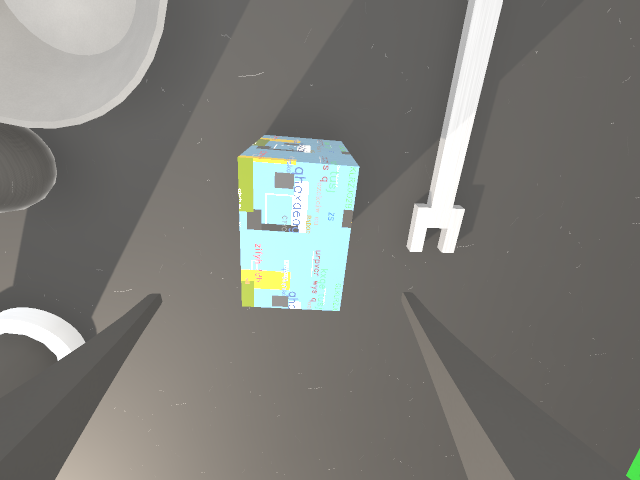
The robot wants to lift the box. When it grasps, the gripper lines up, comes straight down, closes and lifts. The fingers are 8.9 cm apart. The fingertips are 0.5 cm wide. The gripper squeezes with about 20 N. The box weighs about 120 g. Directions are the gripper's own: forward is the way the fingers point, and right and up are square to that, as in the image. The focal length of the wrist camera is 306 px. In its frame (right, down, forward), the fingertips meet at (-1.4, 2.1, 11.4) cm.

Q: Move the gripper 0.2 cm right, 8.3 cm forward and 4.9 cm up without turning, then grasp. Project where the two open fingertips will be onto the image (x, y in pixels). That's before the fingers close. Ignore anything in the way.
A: (213, 132) and (375, 134)

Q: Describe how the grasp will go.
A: The fingers miss it, and close on air.

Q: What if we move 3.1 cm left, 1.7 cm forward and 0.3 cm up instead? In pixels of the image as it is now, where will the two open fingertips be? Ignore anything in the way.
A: (101, 266) and (317, 266)

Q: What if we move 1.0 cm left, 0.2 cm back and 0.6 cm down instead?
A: (133, 314) and (374, 312)

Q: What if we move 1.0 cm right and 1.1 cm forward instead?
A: (199, 281) and (419, 280)

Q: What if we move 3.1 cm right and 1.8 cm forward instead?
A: (254, 272) and (461, 271)

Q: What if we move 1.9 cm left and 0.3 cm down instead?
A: (111, 304) and (351, 302)

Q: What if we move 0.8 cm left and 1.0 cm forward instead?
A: (152, 283) and (376, 282)

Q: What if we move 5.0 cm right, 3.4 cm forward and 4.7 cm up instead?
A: (299, 152) and (513, 154)

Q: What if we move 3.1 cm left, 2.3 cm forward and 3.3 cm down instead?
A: (130, 327) and (317, 325)
